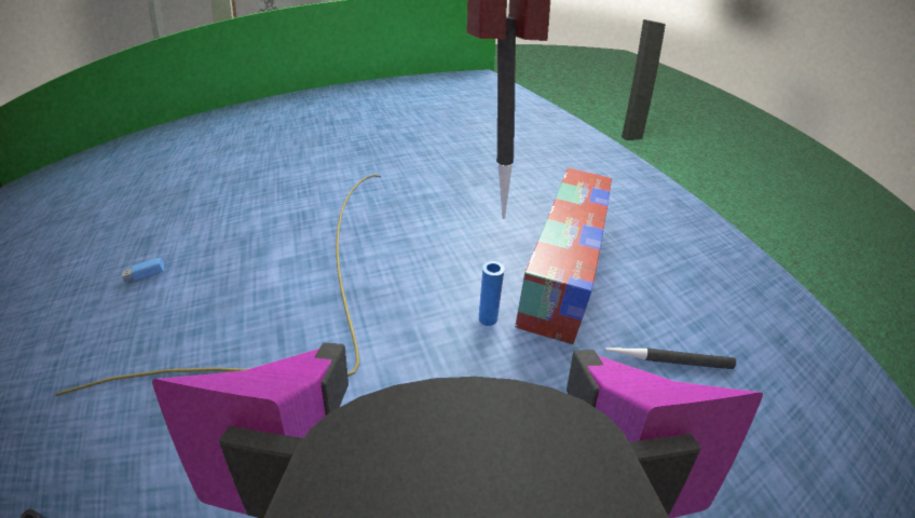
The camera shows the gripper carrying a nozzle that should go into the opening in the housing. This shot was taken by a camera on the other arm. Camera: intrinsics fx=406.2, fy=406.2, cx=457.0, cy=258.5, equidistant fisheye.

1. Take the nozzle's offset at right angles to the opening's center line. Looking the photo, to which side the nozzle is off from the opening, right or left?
Right
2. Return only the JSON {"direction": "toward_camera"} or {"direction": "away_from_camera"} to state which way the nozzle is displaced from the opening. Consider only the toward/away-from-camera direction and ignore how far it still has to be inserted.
{"direction": "toward_camera"}
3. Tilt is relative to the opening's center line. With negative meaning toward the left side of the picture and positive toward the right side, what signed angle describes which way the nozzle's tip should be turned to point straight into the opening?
-4°
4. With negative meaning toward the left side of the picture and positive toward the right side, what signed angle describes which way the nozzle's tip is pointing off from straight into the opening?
+4°
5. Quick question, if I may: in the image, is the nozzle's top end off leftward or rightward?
It is off 4° leftward.
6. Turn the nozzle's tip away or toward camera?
away
